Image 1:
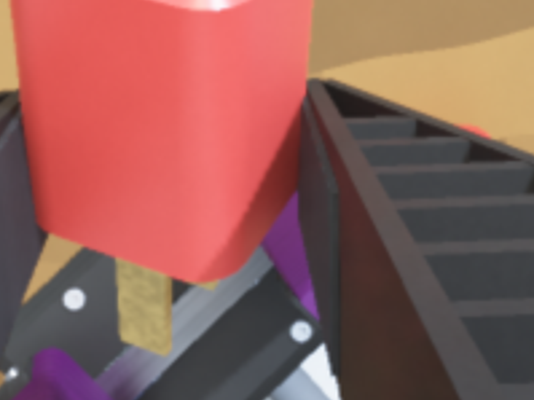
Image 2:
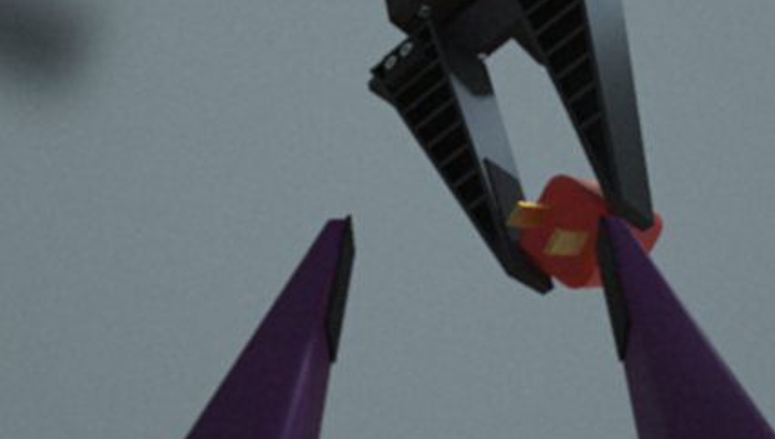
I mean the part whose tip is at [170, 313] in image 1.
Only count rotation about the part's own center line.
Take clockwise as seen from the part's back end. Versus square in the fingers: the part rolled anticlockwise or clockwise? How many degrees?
27° clockwise

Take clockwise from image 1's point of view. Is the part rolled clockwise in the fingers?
Yes

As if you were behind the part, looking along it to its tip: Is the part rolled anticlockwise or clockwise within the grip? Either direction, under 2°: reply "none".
Clockwise

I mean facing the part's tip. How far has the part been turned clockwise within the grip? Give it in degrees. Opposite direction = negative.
-27
